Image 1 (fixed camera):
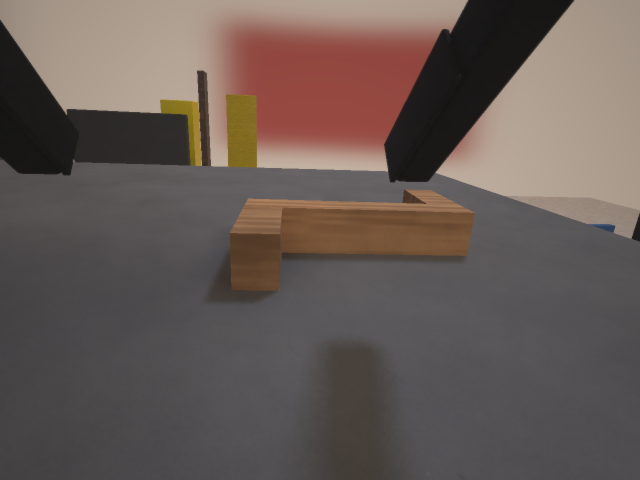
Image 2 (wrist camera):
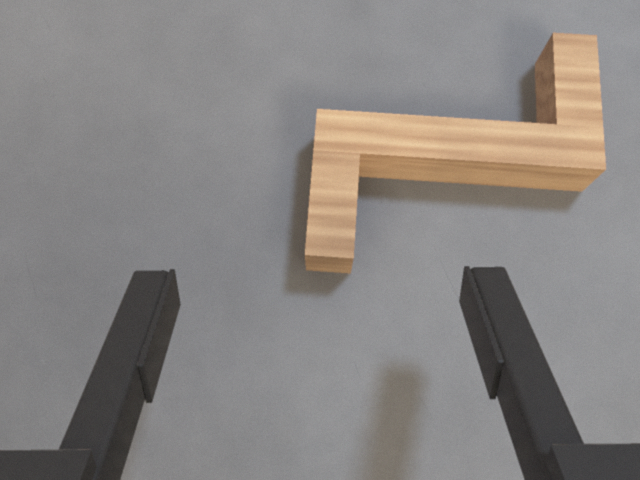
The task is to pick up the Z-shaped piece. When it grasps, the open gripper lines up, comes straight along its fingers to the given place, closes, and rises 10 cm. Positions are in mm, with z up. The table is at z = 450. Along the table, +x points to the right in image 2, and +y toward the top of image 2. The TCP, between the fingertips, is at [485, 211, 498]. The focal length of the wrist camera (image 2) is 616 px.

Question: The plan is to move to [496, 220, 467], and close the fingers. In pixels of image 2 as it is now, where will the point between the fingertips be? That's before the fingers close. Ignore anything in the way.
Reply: [352, 281]

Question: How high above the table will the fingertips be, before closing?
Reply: 17 mm

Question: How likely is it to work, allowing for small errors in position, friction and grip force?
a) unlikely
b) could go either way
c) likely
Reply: a
